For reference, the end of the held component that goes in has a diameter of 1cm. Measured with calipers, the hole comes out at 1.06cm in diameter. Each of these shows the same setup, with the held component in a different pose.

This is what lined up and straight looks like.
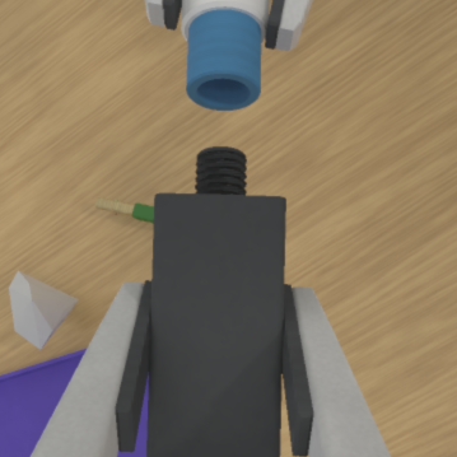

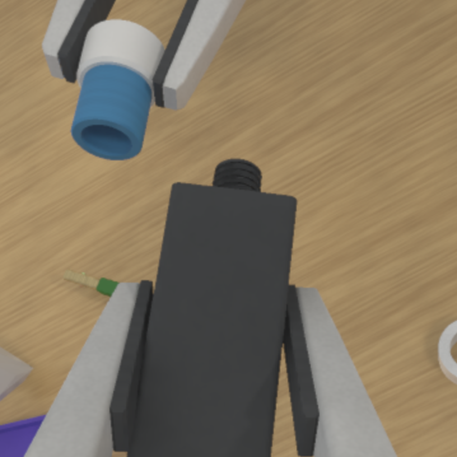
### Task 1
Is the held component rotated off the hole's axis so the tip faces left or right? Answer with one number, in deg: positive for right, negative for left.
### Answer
0.7

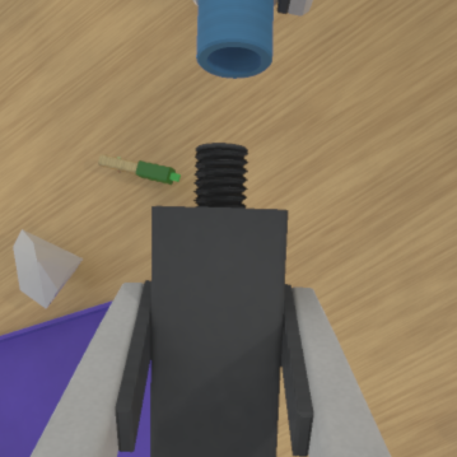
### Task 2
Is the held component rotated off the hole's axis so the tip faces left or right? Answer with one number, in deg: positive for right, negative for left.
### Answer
0.1
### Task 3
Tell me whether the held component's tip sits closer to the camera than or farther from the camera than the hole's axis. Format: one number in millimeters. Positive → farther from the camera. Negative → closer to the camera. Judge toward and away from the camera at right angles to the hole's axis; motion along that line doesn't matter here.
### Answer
-4.1

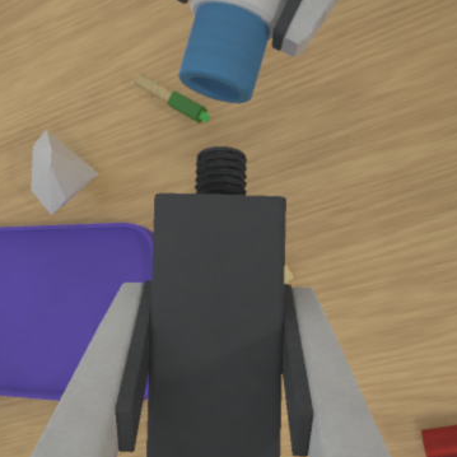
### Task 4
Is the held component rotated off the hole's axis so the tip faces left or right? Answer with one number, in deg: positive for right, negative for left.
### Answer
-13.1
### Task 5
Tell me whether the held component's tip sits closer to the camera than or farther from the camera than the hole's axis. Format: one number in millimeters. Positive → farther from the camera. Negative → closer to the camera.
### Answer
-0.9

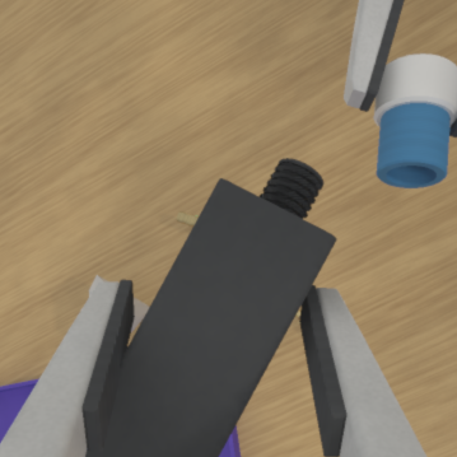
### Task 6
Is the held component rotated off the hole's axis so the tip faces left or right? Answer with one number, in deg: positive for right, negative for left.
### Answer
21.1
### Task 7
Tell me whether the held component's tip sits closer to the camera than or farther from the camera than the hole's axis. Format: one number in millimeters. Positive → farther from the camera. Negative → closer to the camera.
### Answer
-19.4

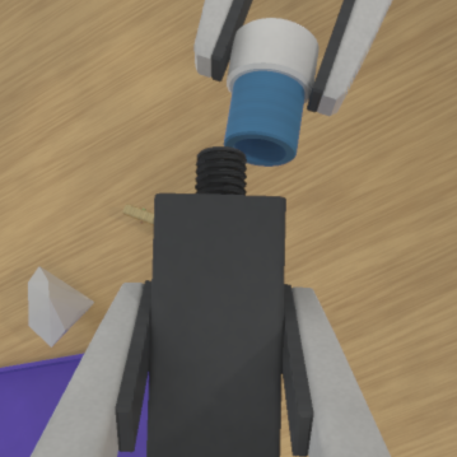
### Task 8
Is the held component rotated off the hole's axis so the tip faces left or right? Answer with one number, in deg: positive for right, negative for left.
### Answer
-7.4
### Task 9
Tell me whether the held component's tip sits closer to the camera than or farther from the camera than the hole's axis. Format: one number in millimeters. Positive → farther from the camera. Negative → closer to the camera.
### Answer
-3.3

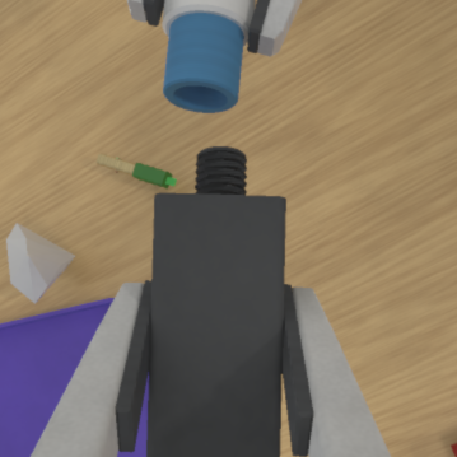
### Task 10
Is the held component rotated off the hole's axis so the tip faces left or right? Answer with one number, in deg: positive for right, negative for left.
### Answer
-3.6

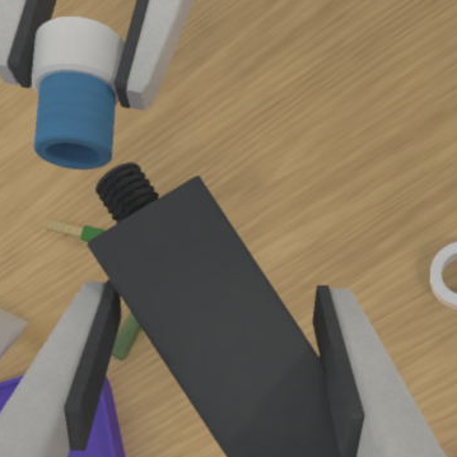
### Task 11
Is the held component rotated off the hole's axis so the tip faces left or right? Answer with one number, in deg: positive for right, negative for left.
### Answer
-33.7
